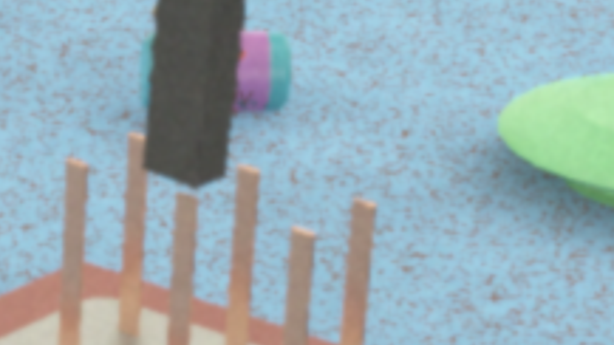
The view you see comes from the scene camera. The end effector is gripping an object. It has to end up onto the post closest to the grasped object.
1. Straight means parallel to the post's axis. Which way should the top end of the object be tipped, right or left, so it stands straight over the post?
It should be tipped left.
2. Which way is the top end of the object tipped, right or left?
It's tipped right.
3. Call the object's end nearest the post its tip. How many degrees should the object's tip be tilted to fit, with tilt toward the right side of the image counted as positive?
2°
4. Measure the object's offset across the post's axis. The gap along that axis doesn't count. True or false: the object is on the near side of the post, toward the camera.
False
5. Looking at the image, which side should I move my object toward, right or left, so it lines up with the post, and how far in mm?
Right, 1.0 mm
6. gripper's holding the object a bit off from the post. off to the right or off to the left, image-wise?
to the left
